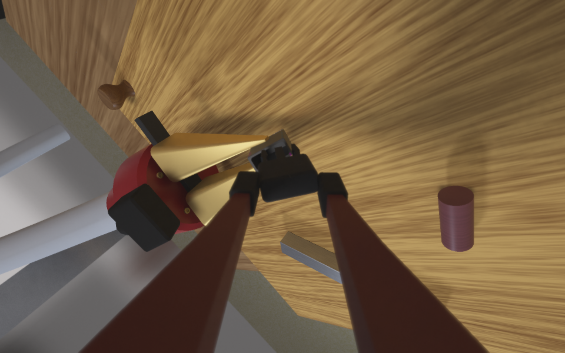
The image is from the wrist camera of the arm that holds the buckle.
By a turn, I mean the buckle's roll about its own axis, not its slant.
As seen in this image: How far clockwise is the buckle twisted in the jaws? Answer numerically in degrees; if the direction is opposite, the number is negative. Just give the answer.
-11
